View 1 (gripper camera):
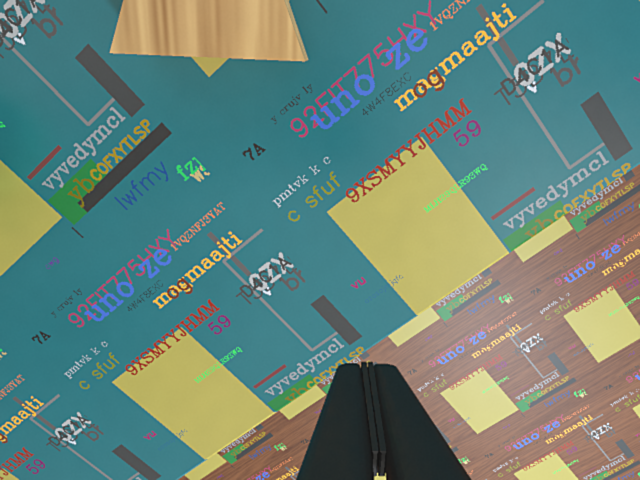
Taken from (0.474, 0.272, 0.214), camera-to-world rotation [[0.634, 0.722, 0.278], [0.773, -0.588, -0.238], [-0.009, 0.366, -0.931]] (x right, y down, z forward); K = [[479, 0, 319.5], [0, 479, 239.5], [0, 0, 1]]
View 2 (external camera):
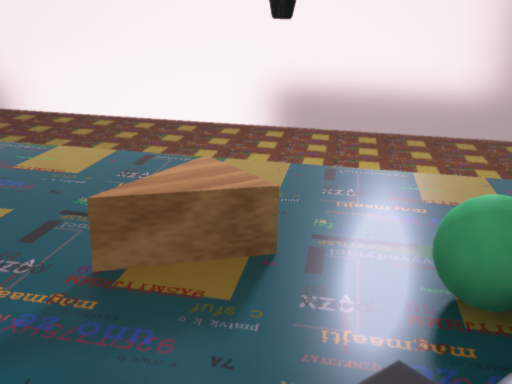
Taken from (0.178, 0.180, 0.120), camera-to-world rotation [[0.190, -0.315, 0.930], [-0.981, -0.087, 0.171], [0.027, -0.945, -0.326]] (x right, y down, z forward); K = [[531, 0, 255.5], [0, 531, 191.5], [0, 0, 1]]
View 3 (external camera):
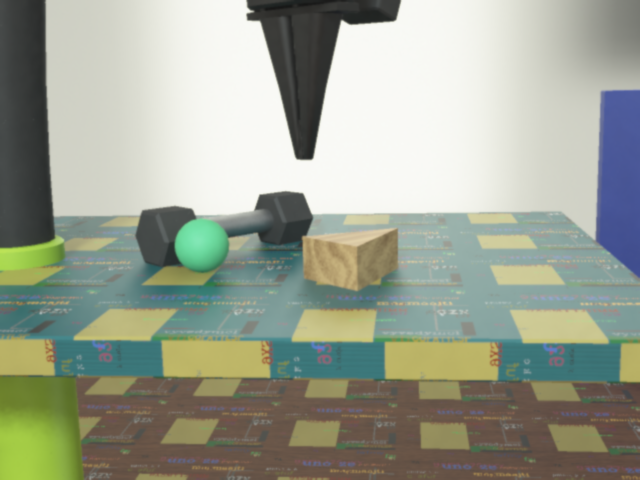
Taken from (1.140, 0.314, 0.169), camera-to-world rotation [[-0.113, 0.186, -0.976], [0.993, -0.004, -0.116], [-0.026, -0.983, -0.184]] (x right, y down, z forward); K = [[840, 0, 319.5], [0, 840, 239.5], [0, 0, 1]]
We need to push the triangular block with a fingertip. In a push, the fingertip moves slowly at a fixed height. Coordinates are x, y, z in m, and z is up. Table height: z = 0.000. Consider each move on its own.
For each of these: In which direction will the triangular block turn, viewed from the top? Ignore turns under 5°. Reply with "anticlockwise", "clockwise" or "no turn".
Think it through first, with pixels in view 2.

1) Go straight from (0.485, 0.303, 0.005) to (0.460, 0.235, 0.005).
Center of mass: (195, 211)
Path: (155, 193) to (250, 217)
Looking along the push, its line passes 0.038 m left of the center of mass.
Pushing on the left turns it clockwise.
Answer: clockwise

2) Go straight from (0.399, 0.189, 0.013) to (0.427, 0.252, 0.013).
Center of mass: (195, 211)
Path: (323, 258) to (205, 222)
Looking along the push, its line passes 0.001 m right of the center of mass.
The fingertip meets that side 40° from head-on, so it slides along it, and the force ends up right of the center of mass.
That turns it counterclockwise.
Answer: anticlockwise
